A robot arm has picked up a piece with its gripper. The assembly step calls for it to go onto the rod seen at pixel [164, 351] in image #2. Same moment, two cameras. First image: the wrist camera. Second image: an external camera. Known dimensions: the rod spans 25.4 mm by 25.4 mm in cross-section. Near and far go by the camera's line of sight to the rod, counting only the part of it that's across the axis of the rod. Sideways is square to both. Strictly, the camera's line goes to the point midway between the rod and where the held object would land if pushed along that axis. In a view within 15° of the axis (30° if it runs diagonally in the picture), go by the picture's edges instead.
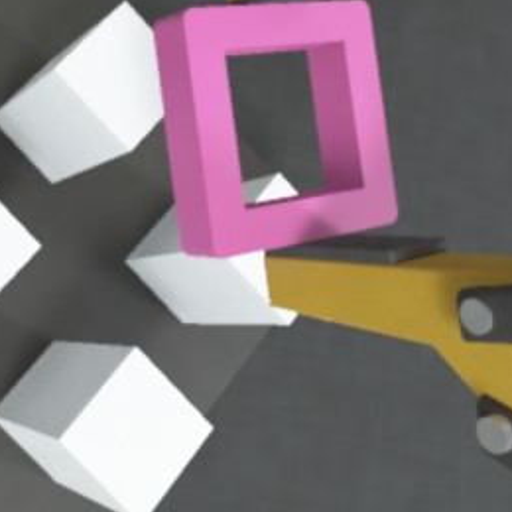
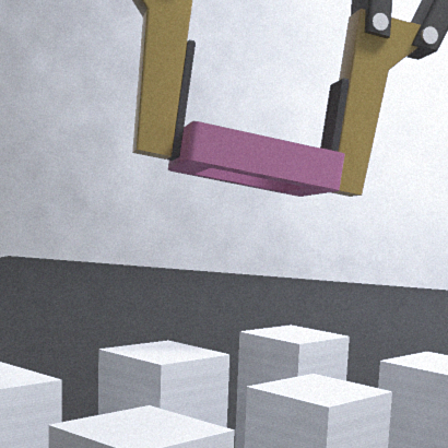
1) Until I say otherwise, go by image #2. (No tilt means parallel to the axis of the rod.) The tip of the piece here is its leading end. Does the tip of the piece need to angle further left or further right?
Further right
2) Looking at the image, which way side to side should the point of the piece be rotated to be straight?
Right
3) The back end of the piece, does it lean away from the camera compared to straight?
Yes
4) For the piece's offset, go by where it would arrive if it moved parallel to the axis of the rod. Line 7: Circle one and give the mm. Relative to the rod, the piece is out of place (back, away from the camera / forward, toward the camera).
Back, away from the camera, 4 mm
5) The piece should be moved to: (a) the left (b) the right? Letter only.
a
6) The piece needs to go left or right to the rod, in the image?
Left
